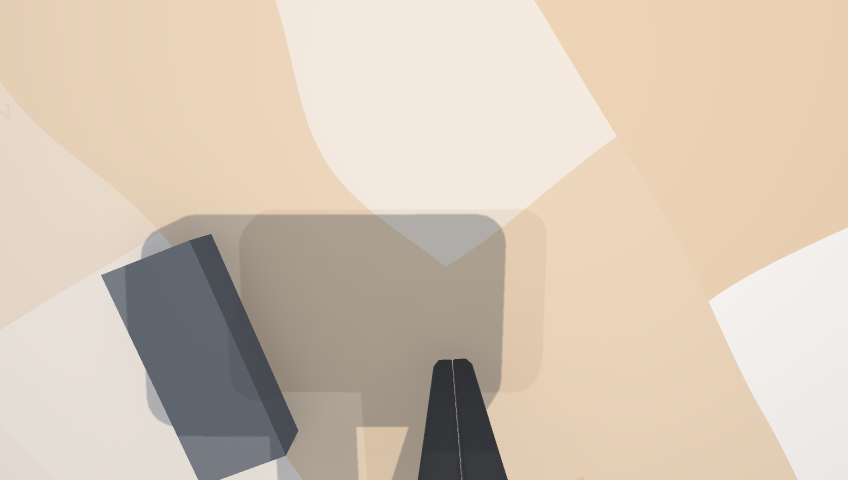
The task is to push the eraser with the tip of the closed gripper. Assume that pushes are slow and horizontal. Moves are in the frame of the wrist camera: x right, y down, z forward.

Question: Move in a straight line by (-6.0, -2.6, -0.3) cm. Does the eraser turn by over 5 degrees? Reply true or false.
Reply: true
